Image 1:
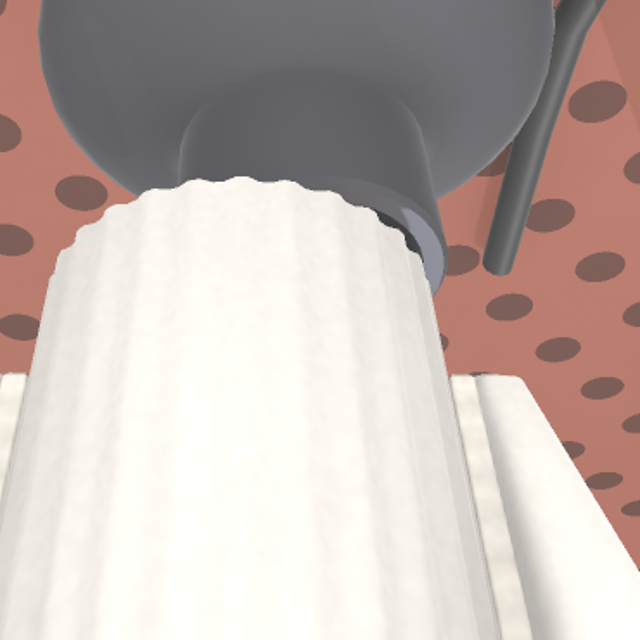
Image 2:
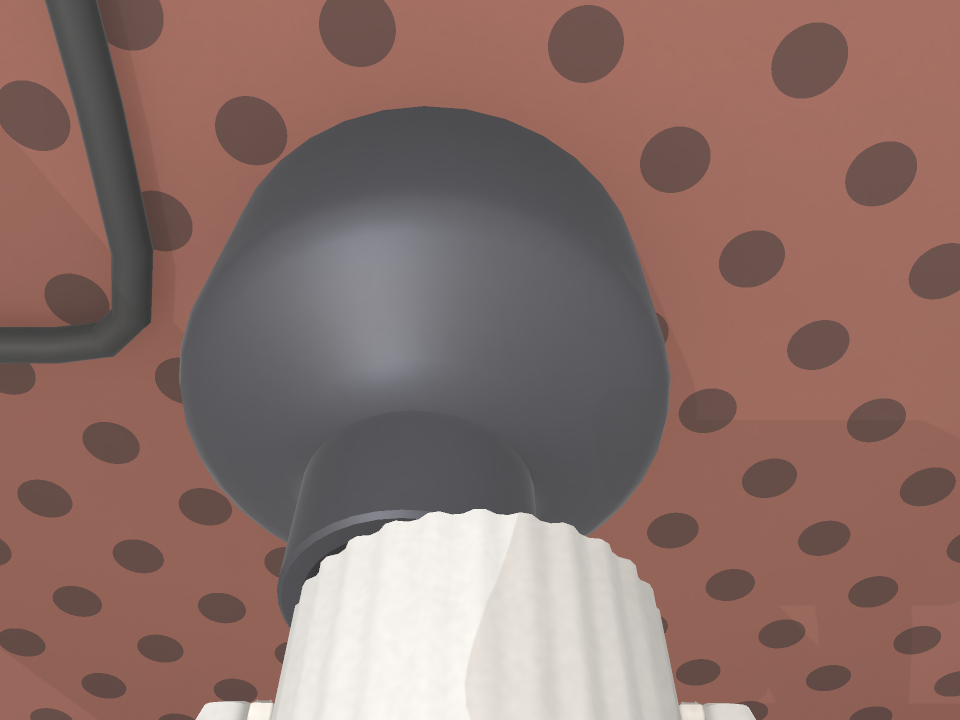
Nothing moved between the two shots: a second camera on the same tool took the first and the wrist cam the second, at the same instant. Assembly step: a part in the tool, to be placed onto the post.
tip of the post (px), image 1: (309, 274)
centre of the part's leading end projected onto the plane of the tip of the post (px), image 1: (239, 276)
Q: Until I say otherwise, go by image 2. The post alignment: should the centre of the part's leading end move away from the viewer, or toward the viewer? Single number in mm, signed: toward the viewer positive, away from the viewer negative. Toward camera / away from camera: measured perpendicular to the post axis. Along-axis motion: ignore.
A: -1
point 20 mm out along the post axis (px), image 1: (328, 545)
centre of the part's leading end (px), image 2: (477, 636)
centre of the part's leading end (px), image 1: (239, 308)
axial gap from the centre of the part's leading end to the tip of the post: 3 mm
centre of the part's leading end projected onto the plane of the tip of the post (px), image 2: (477, 606)
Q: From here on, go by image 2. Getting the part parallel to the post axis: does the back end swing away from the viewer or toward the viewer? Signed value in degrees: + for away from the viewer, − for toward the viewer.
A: -1
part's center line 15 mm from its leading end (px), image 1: (238, 510)
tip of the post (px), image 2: (409, 607)
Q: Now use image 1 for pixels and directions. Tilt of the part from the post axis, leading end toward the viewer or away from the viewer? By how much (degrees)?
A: 1° away
